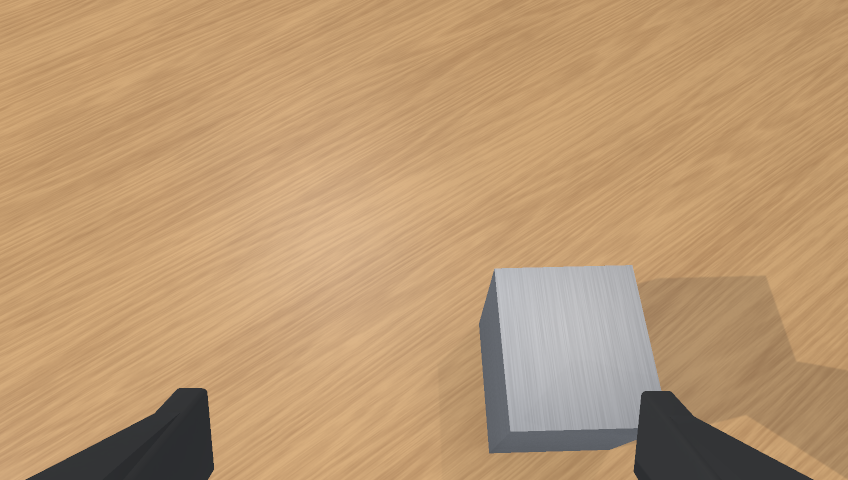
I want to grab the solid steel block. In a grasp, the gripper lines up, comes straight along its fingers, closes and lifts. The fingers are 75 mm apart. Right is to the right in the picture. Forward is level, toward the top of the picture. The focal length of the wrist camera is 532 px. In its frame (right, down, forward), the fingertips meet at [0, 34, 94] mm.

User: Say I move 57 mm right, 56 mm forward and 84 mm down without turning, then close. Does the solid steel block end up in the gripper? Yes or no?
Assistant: Yes

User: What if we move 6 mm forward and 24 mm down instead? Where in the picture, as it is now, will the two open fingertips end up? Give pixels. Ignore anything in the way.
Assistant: [254, 416] and [593, 418]

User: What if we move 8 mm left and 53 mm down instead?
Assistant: [250, 459] and [534, 461]

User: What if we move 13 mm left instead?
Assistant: [140, 430] and [565, 433]

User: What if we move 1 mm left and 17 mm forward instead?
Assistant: [224, 334] and [615, 336]

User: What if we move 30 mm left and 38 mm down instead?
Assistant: [141, 453] and [454, 455]

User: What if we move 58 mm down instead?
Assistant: [286, 461] and [561, 463]

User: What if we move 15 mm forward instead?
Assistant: [226, 344] and [621, 346]

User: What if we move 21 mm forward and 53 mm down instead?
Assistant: [291, 380] and [556, 382]
